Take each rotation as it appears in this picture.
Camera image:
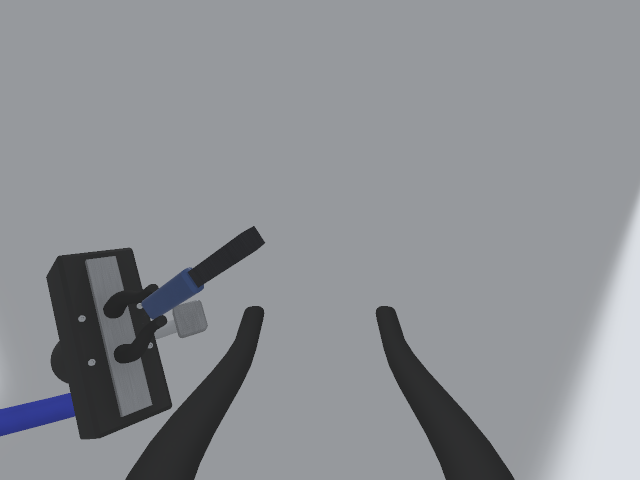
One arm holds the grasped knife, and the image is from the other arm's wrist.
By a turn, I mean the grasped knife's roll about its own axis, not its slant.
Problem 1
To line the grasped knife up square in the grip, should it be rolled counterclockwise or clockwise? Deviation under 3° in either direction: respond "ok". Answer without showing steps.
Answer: Clockwise
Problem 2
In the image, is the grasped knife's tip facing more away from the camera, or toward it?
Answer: Toward
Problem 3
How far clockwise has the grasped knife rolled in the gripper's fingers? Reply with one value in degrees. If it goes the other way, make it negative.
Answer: -19.7
